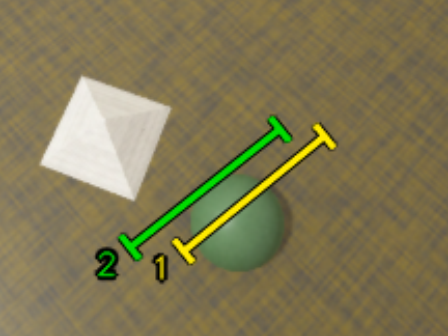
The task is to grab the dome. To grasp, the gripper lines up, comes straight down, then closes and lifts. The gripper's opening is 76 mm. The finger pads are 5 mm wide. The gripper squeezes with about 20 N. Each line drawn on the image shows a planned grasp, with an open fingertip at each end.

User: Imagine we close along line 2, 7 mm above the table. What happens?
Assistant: A finger catches its edge, and pushes it aside.
